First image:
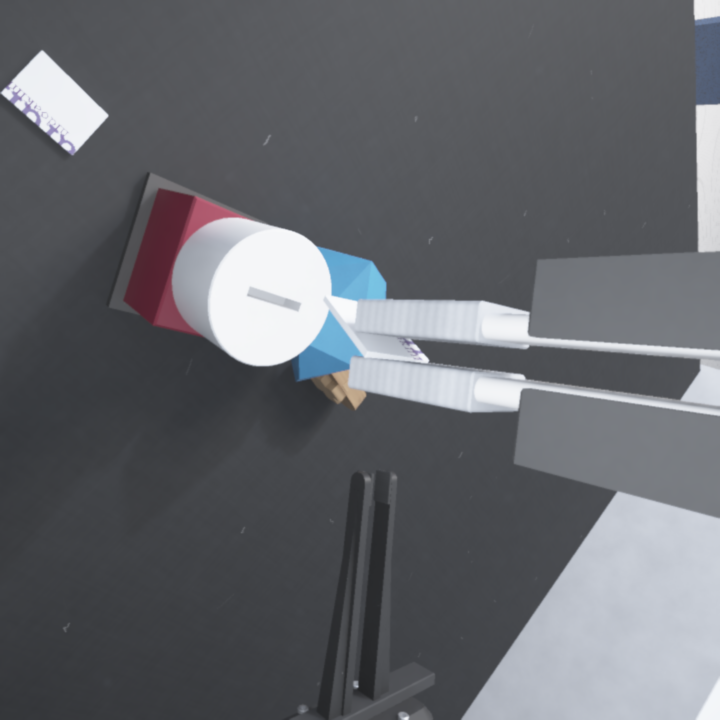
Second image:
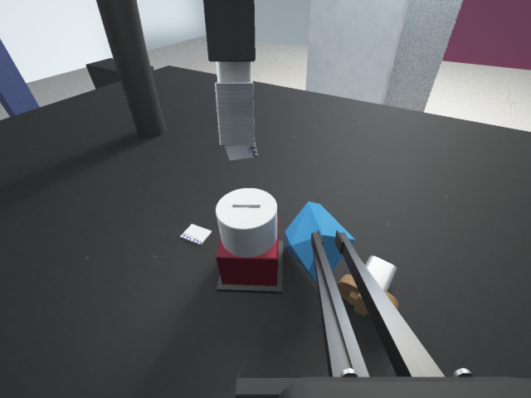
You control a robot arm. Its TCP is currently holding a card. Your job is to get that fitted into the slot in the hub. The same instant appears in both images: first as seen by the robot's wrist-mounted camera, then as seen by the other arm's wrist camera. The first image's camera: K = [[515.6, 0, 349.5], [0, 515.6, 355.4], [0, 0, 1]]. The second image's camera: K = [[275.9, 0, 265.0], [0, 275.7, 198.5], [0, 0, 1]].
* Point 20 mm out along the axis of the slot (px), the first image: [301, 312]
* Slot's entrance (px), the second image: [246, 206]
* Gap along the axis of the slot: 46.2 mm
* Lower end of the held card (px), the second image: [243, 157]
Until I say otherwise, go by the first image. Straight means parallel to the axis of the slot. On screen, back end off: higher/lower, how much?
Lower, 19°
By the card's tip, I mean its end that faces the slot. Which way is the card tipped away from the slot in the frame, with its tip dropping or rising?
rising
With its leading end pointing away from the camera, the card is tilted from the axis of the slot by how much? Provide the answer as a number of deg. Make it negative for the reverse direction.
+2
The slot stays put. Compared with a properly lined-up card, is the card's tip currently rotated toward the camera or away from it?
The tip is rotated 2° away from the camera.
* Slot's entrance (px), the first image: [275, 299]
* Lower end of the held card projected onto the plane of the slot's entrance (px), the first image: [283, 276]
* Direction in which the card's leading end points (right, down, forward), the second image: [0.11, 0.51, 0.85]
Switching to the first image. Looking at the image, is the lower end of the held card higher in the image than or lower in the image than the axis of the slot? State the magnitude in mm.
Higher, 10.1 mm
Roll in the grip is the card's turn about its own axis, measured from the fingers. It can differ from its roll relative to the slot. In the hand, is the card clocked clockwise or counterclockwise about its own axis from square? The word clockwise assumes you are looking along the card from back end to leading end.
Clockwise
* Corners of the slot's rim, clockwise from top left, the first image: [249, 285], [301, 302], [298, 312], [246, 296]
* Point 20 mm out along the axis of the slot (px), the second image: [244, 189]
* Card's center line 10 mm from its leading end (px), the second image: [241, 150]
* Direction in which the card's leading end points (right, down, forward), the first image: [-0.42, -0.59, 0.69]
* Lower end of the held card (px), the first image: [353, 303]
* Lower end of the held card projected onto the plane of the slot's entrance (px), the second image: [247, 199]
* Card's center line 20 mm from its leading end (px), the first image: [380, 336]
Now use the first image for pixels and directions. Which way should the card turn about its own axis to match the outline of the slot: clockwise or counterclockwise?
Clockwise
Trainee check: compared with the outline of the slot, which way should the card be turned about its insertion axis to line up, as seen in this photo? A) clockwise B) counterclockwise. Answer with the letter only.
A
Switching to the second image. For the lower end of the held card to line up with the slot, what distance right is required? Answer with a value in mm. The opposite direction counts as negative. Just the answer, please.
-1.9
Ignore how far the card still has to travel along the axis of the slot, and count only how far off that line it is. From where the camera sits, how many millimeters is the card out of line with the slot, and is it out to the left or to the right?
1.9 mm, to the right
